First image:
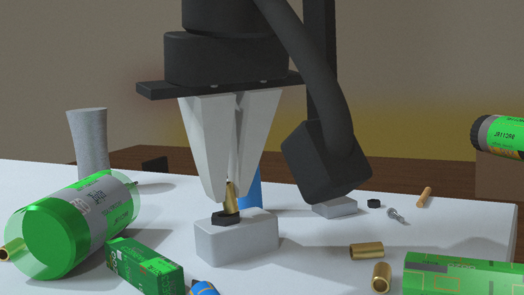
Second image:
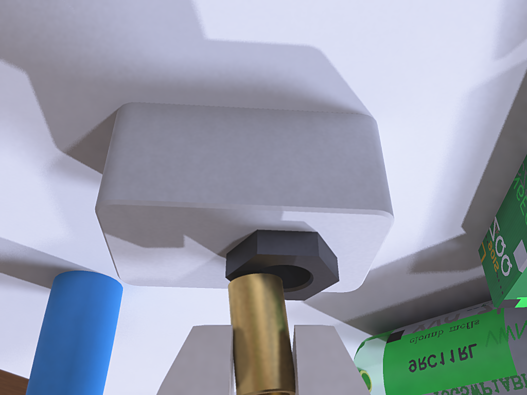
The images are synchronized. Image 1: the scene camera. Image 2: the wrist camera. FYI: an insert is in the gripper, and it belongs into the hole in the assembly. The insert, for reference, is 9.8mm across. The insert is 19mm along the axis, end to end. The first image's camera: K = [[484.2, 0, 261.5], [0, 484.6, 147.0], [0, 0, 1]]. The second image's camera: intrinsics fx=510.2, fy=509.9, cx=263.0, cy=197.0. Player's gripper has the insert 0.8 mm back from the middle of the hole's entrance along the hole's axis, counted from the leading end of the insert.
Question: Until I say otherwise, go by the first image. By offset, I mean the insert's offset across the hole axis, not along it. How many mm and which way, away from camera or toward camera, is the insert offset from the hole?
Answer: 2.8 mm away from the camera.
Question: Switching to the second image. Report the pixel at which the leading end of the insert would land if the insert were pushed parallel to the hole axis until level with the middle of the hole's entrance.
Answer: (255, 280)
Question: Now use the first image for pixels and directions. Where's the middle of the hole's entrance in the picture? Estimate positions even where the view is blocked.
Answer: (225, 214)
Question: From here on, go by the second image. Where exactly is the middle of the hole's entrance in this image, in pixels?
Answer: (282, 279)
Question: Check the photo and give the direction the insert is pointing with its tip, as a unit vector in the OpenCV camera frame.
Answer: [-0.11, -0.85, 0.51]
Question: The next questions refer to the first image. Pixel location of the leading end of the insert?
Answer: (231, 211)
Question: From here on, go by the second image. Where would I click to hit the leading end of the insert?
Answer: (255, 284)
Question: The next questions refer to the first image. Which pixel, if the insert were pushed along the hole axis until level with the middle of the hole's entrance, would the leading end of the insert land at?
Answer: (231, 212)
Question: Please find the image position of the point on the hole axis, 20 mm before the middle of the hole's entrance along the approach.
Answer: (223, 184)
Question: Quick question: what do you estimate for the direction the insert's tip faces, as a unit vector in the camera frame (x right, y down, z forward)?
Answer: [0.19, 0.96, 0.18]
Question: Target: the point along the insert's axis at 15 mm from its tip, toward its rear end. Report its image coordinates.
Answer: (226, 189)
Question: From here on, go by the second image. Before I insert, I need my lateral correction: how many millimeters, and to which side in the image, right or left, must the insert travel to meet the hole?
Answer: 5.0 mm, right
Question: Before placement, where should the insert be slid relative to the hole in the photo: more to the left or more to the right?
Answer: It should be slid more to the right.
